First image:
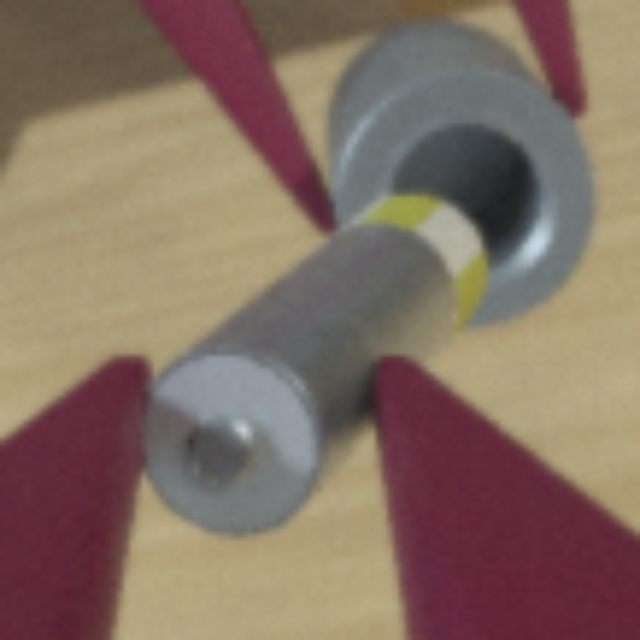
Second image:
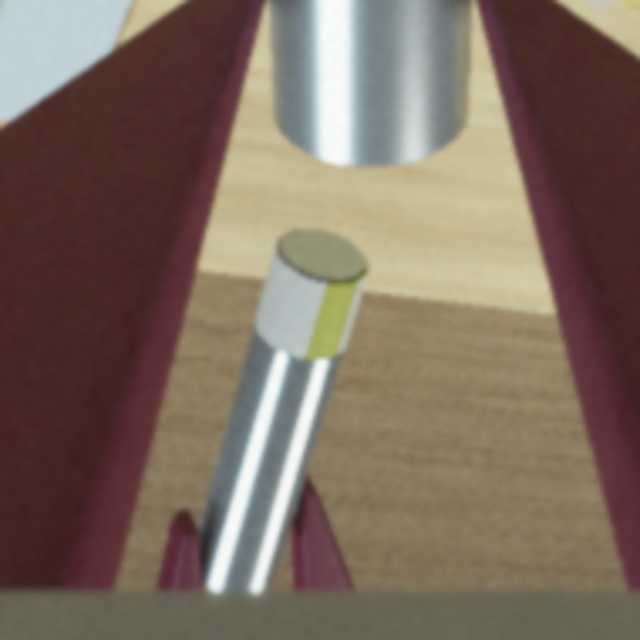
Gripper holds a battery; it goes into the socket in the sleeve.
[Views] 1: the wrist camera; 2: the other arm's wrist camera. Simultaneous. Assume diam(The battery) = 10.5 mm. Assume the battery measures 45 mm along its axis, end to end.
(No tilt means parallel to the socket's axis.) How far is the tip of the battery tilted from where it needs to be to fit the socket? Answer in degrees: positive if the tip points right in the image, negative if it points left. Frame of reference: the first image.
+16°
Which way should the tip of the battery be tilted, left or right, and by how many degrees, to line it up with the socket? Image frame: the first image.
Left, 16 degrees
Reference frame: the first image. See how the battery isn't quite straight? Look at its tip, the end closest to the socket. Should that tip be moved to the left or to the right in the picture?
Left
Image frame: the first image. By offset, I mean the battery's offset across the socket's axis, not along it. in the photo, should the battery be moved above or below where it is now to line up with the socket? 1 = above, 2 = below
1
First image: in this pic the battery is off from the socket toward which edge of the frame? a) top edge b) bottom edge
b
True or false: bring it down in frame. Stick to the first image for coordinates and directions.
False
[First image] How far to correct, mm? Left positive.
-5 mm
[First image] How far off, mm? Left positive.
5 mm
